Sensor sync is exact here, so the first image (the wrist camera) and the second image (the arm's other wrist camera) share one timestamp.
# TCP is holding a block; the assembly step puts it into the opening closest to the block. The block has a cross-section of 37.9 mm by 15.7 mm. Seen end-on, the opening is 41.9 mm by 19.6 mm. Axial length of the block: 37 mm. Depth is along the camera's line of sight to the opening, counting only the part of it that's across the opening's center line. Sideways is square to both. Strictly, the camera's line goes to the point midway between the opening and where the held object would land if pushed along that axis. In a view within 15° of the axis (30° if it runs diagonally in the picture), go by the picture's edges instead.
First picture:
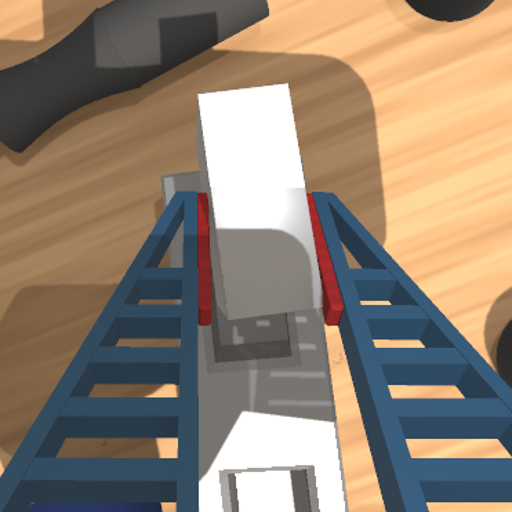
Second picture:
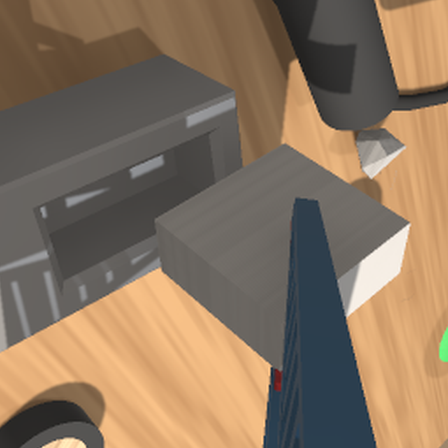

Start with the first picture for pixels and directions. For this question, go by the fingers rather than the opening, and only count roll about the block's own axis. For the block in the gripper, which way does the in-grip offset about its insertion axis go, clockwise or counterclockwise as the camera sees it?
counterclockwise
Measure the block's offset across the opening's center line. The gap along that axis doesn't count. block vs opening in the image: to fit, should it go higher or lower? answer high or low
low
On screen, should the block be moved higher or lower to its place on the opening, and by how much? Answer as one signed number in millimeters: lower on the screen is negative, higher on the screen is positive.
-15.1 mm
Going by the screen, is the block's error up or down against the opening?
The error is up on the screen.
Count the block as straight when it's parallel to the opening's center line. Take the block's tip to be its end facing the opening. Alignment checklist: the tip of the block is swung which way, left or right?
left
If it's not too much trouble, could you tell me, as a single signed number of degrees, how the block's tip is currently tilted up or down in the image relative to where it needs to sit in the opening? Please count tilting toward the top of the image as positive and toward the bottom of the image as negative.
-5°
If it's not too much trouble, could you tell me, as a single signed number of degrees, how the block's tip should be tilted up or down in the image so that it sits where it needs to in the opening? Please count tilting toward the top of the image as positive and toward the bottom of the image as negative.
+5°
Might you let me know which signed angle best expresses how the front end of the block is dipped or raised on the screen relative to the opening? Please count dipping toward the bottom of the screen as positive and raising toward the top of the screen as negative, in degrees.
+5°
